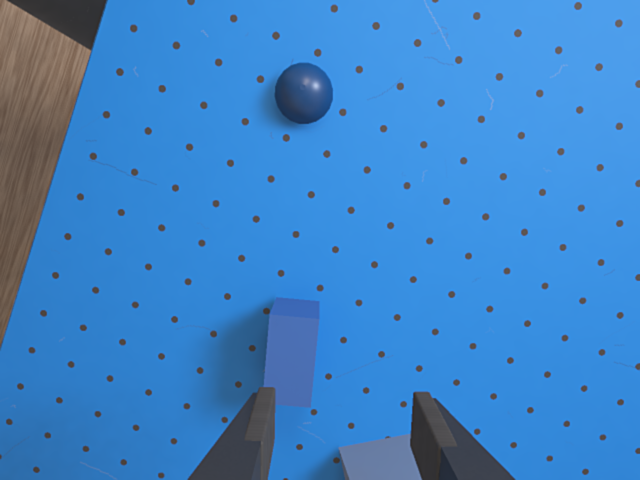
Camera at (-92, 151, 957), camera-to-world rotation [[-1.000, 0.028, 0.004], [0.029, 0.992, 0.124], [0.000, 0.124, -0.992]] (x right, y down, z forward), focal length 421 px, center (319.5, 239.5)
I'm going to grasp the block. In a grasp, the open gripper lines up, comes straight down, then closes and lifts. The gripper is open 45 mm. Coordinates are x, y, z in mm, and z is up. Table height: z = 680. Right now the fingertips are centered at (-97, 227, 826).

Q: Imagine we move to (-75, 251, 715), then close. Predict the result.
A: It's held firmly, and lifts cleanly.

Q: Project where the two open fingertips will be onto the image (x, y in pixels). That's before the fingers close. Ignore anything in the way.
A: (259, 354) and (334, 356)

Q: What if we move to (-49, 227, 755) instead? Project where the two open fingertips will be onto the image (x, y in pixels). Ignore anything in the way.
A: (194, 341) and (284, 343)

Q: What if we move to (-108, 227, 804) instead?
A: (308, 383) and (426, 387)

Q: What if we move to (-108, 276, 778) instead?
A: (313, 458) and (411, 461)

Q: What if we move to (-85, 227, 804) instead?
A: (250, 384) and (367, 388)

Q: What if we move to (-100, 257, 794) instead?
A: (294, 441) and (402, 445)

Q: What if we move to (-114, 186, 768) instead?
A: (322, 260) and (421, 263)

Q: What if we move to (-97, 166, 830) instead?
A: (265, 233) and (413, 237)
